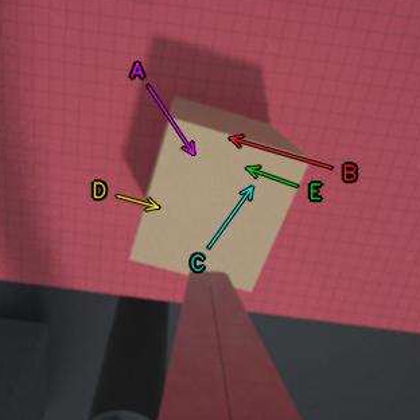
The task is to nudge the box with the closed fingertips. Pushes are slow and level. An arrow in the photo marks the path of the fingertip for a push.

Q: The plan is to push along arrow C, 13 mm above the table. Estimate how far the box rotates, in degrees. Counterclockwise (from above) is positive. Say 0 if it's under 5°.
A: 37
